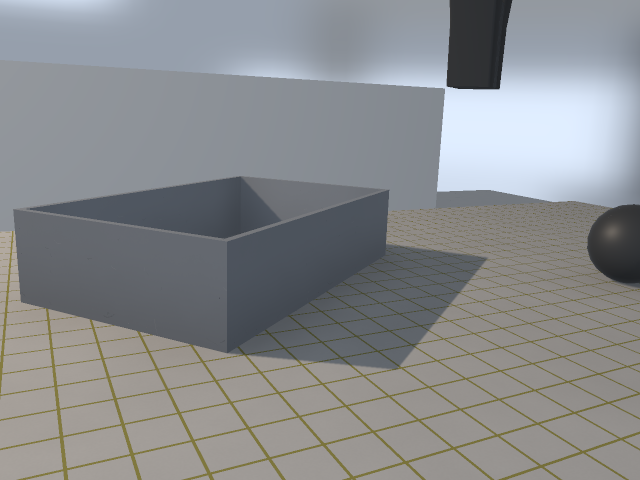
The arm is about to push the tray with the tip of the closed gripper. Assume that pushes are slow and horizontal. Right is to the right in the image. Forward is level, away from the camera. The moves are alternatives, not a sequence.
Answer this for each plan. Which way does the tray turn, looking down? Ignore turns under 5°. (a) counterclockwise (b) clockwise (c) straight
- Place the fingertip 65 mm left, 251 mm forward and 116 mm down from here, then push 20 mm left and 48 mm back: c
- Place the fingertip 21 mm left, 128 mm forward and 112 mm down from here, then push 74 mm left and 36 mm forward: a
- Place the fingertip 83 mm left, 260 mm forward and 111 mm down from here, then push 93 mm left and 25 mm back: a
